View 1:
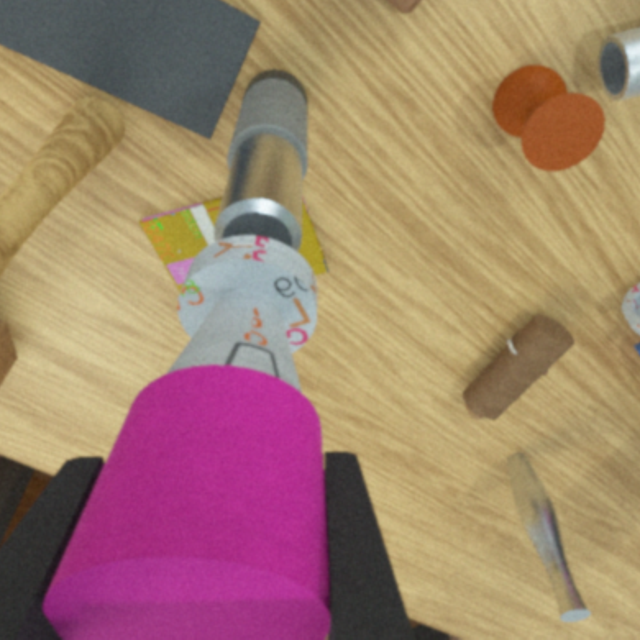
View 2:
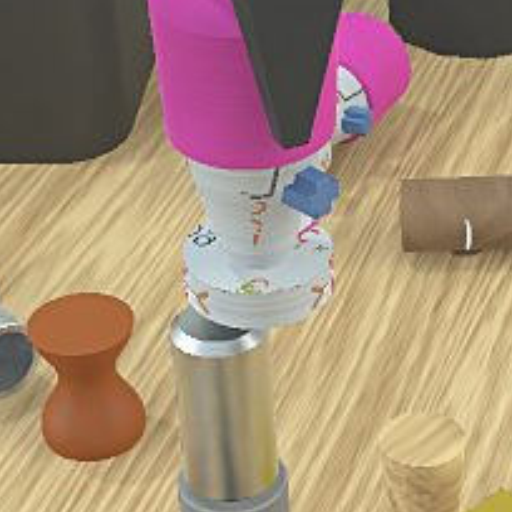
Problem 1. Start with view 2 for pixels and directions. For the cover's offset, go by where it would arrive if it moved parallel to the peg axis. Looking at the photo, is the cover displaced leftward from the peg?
No
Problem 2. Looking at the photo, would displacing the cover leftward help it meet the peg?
Yes
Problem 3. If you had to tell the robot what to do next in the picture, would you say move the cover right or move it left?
I'd say move it left.
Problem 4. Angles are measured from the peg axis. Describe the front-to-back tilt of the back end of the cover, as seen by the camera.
Leaning toward the camera
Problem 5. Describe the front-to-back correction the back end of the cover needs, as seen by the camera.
Leaning away from the camera
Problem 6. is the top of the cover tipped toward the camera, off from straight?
yes
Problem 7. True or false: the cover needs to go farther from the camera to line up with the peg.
False
